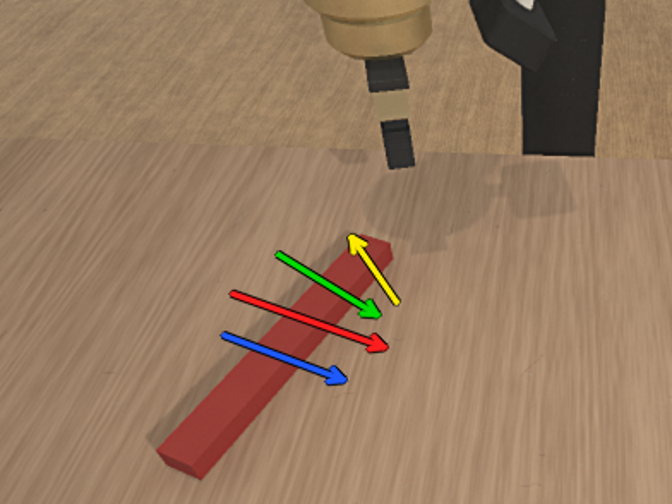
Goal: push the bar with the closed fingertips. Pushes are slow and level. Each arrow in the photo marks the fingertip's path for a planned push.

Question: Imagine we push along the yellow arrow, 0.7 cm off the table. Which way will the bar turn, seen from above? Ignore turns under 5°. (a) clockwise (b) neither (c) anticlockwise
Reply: c
